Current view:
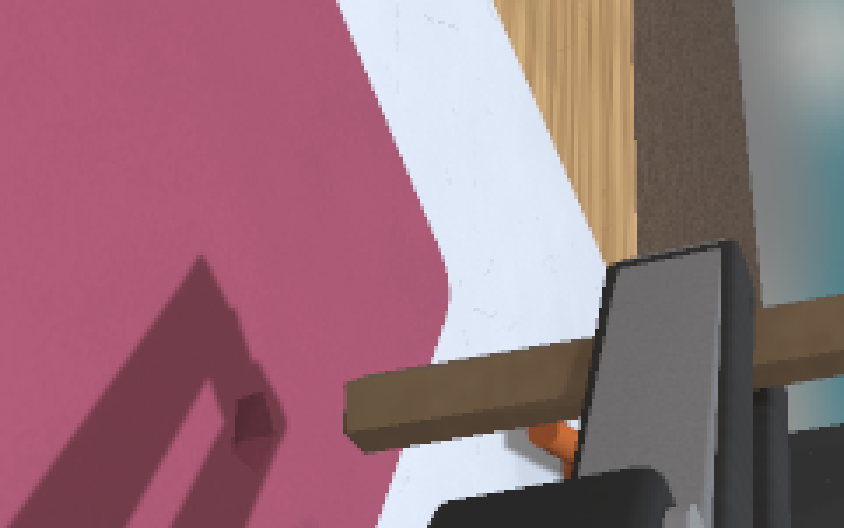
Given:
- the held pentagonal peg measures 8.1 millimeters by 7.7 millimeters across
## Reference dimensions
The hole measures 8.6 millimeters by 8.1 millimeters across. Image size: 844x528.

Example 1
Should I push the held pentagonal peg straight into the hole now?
Yes. It's lined up and straight, so guide it straight in.

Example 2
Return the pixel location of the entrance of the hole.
(253, 430)

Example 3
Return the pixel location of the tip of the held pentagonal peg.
(358, 412)

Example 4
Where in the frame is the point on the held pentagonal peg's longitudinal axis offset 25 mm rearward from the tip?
(586, 374)

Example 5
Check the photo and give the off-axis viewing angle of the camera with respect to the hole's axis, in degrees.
60°

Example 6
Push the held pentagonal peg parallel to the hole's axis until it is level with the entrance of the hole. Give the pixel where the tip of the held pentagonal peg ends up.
(253, 429)

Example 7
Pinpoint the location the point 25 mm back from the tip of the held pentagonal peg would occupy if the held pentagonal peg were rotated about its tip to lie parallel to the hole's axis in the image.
(586, 374)

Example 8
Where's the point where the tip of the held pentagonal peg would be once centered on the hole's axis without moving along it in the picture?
(358, 412)
